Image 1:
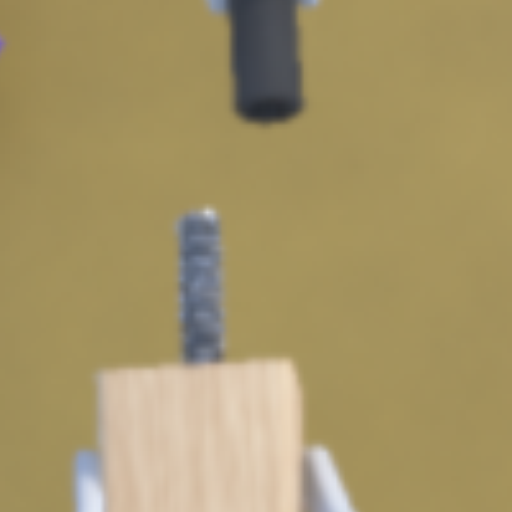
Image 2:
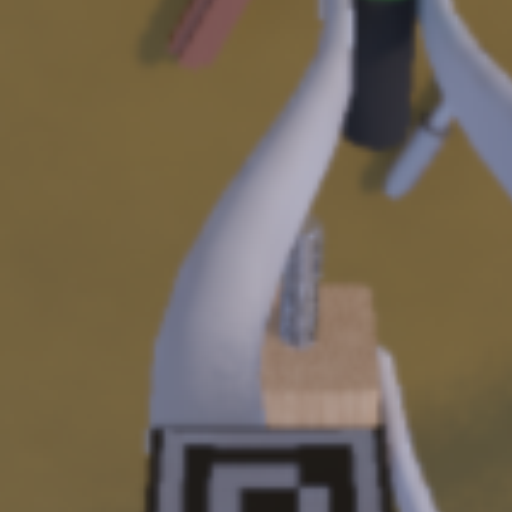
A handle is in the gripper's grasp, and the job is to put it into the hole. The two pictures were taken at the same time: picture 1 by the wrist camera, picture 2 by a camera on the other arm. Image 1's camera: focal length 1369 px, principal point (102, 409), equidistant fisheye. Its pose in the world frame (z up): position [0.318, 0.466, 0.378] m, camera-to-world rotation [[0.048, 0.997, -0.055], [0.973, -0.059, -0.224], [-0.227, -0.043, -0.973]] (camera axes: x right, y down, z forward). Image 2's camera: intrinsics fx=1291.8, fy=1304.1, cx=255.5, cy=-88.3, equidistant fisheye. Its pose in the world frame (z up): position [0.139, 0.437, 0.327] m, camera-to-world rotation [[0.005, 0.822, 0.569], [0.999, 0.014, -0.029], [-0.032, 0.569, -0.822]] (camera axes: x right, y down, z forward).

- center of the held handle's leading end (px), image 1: (198, 219)
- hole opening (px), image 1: (268, 111)
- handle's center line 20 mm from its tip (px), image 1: (203, 363)
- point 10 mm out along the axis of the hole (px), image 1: (272, 178)
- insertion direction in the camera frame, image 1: [-0.01, -0.98, 0.21]
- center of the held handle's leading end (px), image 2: (302, 224)
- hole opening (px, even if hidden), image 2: (374, 132)
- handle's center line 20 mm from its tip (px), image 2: (299, 322)
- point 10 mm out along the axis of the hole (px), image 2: (371, 188)
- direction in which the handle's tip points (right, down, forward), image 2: [0.00, -0.90, -0.43]
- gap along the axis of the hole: 16 mm
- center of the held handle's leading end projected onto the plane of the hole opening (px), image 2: (304, 137)
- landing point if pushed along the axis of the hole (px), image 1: (195, 113)
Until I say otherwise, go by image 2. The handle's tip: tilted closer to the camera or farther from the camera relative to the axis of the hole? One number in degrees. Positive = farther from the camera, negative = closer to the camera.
0.0
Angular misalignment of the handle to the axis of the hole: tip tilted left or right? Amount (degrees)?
0.0 degrees
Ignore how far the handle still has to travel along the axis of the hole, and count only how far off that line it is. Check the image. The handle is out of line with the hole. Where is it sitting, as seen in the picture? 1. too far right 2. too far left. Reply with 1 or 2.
2
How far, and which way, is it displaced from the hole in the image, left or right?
10 mm left
